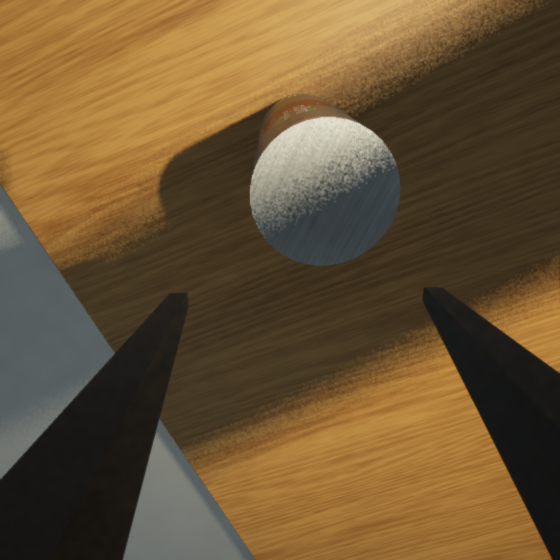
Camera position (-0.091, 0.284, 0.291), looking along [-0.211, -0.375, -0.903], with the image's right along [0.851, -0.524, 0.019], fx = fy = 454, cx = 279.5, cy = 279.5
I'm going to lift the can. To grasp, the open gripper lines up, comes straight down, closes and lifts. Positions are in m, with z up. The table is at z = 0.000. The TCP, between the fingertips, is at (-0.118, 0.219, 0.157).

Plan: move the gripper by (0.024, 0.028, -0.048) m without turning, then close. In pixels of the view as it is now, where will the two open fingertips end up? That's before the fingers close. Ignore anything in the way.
(216, 159) and (414, 155)

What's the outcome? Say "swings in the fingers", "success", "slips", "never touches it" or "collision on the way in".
success
